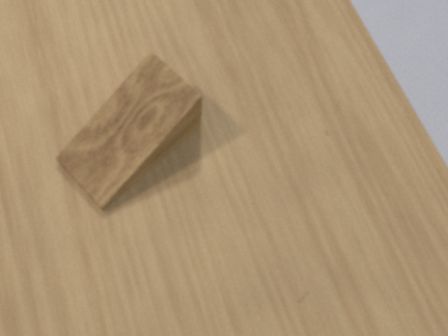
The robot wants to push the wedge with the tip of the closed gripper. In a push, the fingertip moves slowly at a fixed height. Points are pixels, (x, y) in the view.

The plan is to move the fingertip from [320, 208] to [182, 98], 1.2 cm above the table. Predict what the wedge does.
It slides, and turns counterclockwise by about 25° (seen from above).
